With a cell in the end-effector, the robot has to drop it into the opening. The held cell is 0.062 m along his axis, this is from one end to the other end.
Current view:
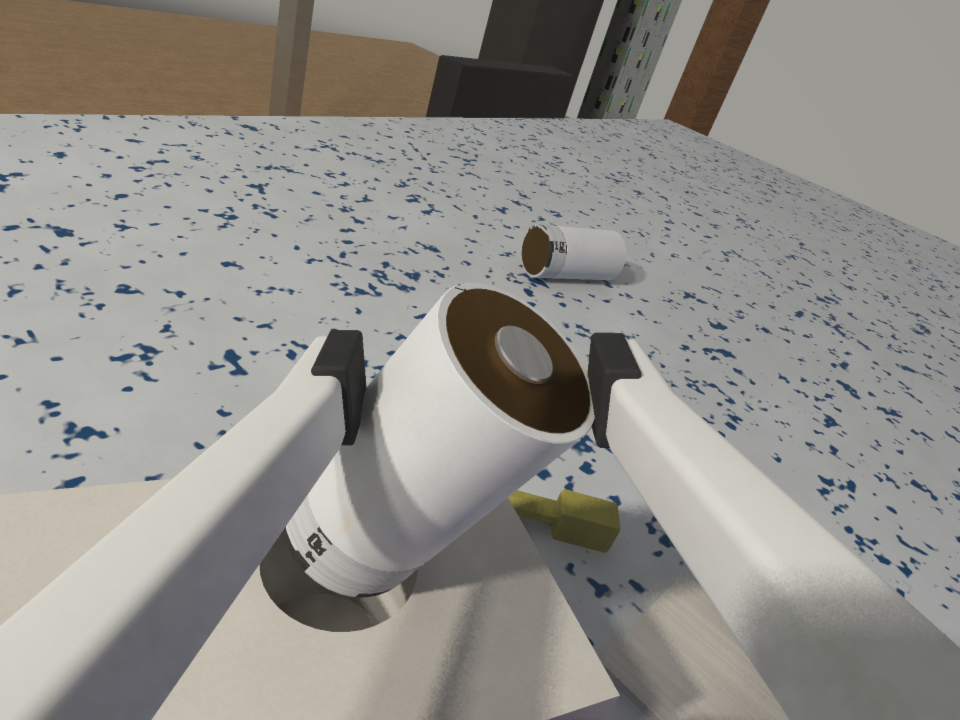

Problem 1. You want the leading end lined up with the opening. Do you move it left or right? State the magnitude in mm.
0.3 mm left

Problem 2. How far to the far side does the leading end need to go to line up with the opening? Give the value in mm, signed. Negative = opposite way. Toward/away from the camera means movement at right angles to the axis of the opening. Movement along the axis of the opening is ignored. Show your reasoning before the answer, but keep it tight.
Leading end at (351, 523), opening at (341, 561)
Gap along the axis ≈ 7.5 mm
Pushed straight in, it lands at (346, 545)
Its miss has a component of 16.2 px to the far side
Scale that way ≈ 3.68 px/mm
Offset = 16.2 / 3.68 = 4.4 mm
=> -4.4

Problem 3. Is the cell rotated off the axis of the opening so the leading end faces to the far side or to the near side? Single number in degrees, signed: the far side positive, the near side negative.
8
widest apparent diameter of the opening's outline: 158 px
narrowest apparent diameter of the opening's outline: 129 px
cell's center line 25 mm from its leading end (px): (410, 465)
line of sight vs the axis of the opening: 39 degrees
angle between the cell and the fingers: 76 degrees
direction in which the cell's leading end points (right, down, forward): [-0.57, 0.59, 0.57]
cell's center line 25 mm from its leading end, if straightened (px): (372, 438)
